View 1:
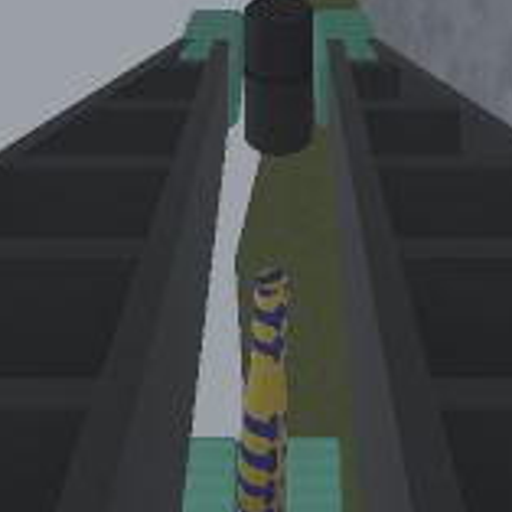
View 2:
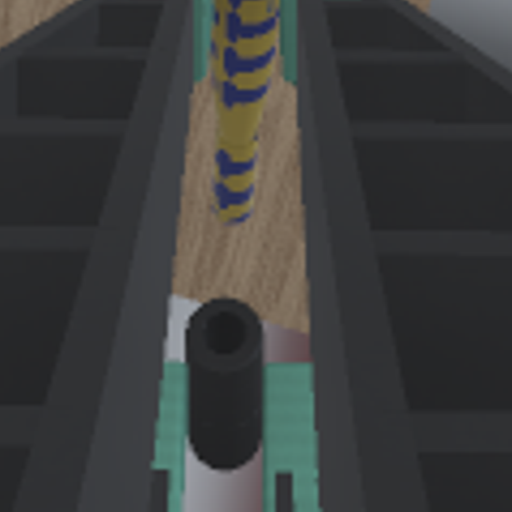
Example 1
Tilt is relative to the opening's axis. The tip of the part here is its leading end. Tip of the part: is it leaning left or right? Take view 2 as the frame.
Left.
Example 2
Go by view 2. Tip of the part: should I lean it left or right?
Right.
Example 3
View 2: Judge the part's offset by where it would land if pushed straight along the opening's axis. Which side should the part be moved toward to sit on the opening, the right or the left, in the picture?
left
